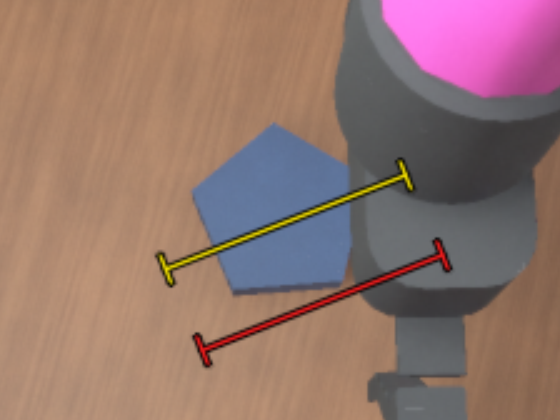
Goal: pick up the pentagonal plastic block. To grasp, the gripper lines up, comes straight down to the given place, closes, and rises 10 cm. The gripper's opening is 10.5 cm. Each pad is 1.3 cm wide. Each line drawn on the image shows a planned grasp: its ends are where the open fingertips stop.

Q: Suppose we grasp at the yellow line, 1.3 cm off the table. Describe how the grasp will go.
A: It's held firmly, and lifts cleanly.
